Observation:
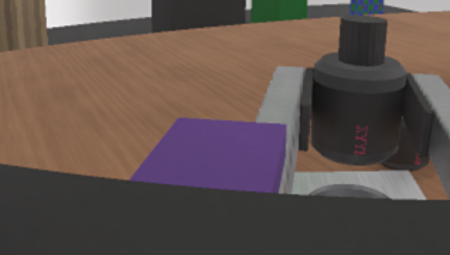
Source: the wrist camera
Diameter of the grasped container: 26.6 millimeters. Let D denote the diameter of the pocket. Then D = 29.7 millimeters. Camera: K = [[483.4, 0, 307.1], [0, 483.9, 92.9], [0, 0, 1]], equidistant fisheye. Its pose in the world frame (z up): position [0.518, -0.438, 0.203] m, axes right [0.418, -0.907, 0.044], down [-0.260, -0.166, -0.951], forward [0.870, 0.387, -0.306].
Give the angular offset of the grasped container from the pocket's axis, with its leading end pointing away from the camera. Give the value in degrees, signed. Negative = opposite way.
0

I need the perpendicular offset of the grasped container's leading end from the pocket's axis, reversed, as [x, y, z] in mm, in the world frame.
[-1.2, -0.9, 0.0]

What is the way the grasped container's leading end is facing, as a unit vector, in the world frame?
[0.00, 0.00, -1.00]

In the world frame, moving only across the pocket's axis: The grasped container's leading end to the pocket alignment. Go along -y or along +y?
-y

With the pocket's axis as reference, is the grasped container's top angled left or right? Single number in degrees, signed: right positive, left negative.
0

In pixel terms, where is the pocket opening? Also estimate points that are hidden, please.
[350, 206]

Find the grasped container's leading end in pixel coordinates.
[353, 149]

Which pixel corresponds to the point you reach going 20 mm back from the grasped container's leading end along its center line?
[359, 85]

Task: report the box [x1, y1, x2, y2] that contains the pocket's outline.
[303, 183, 396, 232]

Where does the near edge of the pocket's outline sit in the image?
[347, 231]

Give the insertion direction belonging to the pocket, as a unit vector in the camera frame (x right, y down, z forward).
[-0.04, 0.95, 0.31]

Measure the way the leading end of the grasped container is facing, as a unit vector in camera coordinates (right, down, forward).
[-0.04, 0.95, 0.31]

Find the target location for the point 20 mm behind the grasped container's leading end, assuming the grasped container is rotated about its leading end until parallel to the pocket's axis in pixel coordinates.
[359, 85]

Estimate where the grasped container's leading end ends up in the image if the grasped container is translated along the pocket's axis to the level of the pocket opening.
[348, 203]
